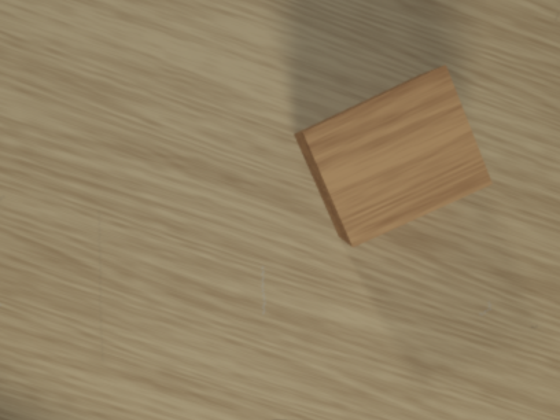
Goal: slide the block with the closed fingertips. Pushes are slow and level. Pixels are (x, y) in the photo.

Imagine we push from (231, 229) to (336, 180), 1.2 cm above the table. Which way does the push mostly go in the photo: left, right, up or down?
right

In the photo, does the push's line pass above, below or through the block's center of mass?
Through it

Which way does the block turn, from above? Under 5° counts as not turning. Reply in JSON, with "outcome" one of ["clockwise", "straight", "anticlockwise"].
{"outcome": "straight"}
